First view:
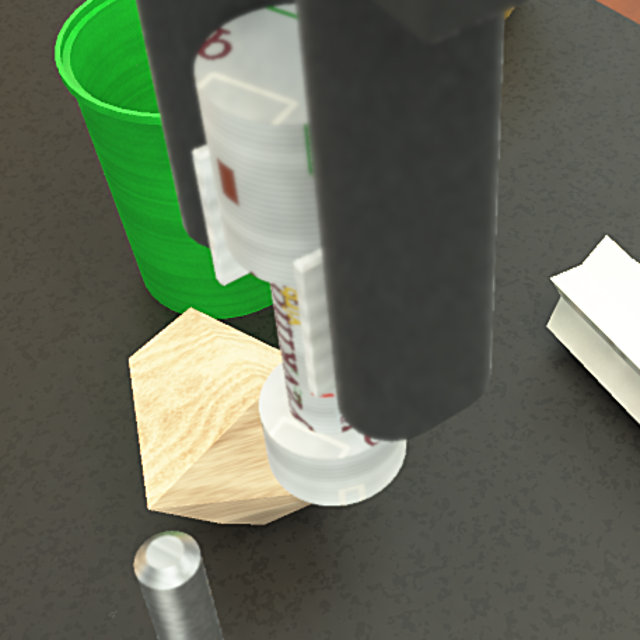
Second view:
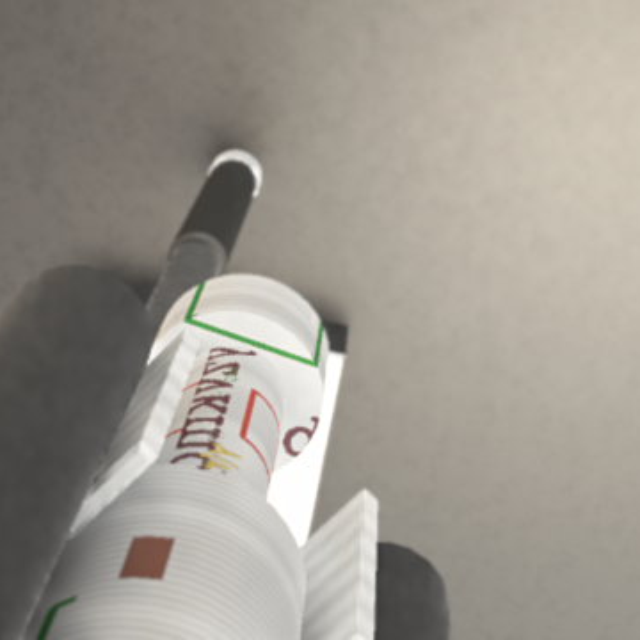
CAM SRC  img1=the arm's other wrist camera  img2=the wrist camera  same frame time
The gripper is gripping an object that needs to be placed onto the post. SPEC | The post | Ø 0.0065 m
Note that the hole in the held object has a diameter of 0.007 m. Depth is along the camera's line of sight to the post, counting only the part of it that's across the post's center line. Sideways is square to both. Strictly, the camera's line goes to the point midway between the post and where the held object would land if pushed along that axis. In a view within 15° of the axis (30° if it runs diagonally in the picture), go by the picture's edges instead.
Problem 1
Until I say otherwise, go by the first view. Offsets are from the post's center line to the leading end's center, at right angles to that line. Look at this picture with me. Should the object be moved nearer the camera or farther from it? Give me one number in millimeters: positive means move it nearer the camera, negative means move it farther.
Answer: +7.5 mm

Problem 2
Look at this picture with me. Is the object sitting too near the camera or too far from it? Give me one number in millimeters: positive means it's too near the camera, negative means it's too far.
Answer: -7.5 mm

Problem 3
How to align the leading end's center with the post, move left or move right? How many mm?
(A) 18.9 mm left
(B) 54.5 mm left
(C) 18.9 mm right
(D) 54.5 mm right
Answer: A
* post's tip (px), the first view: (164, 552)
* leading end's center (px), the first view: (337, 448)
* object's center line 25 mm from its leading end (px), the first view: (319, 286)
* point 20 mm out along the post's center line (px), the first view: (127, 430)
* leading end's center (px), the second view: (243, 354)
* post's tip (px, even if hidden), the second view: (84, 507)
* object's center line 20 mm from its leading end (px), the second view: (209, 471)
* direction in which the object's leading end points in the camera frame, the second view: [-0.01, -0.22, 0.98]
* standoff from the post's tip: 0.1 mm
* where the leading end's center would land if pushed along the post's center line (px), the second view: (243, 353)
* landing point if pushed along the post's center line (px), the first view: (337, 448)
